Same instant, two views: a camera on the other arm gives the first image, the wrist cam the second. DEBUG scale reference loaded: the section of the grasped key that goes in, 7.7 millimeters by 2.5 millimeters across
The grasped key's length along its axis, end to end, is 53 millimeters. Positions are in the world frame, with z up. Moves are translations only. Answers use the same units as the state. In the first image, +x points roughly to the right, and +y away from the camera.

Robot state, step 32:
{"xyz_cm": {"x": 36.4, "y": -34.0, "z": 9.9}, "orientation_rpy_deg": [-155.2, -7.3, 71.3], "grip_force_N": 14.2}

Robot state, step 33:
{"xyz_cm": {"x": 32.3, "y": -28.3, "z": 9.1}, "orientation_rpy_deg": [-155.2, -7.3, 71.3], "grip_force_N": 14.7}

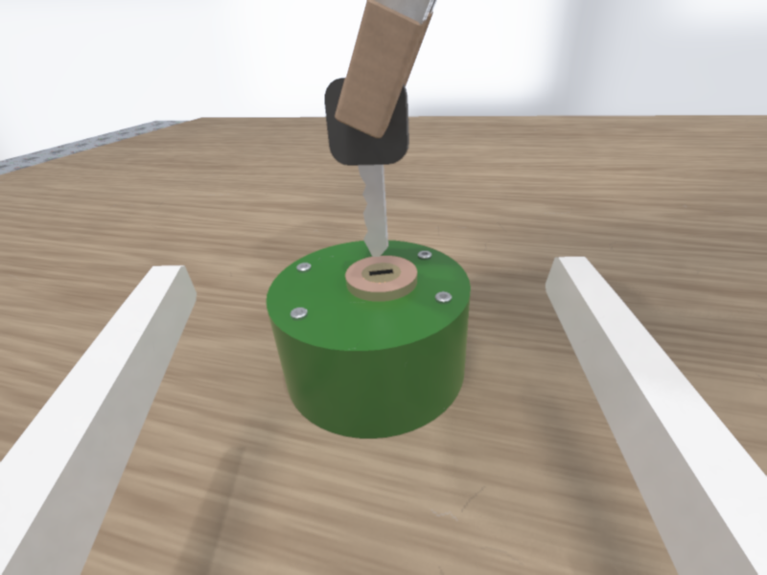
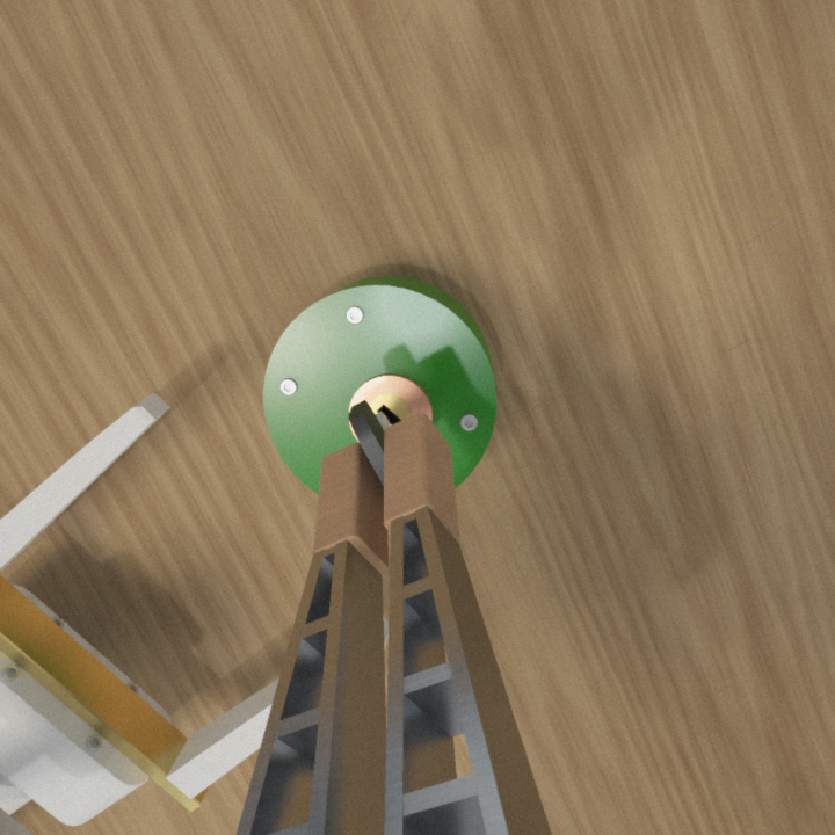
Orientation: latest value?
[-155.2, -7.3, 71.3]

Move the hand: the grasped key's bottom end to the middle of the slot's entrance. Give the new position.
{"x": 32.4, "y": -28.3, "z": 8.4}

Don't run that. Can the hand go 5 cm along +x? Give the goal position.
{"x": 37.3, "y": -28.3, "z": 9.1}
